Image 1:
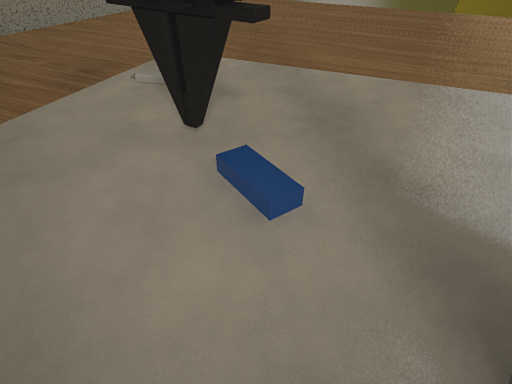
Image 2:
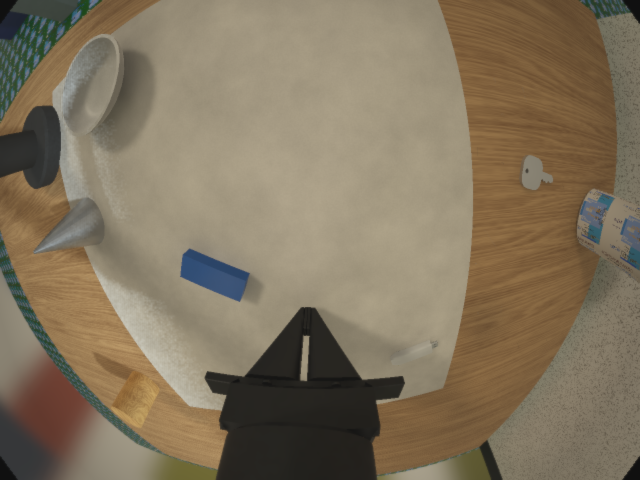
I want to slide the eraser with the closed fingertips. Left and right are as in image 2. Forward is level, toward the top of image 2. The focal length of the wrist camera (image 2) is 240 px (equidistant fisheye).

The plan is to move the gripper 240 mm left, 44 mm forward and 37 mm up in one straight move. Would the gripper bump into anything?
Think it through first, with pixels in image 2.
Path of the gripper's tip: [308, 310] to [54, 267]
Height above the table: 6 mm to 43 mm
Nothing is in the way.
Answer: No
